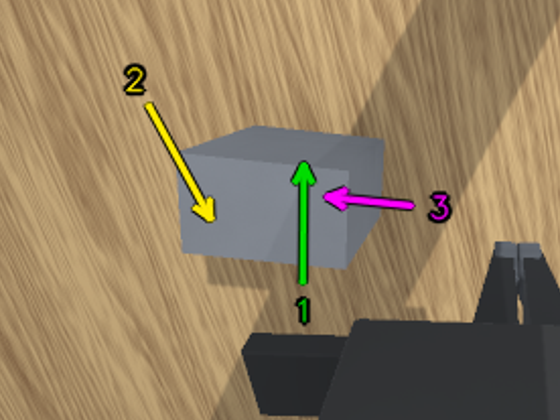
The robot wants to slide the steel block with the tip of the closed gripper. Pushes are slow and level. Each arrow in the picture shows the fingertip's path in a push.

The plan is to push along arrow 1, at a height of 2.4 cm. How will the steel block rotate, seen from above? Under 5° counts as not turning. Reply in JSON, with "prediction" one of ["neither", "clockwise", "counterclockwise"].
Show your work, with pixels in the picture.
The push goes from (303, 282) to (303, 165).
In the picture, it goes mostly up.
The center of mass is at (295, 189). Projected to the push's height, it's at (303, 183).
The push's line passes through the center of mass.
Pushing up, through the center of mass, slides it with almost no turn.
Answer: {"prediction": "neither"}
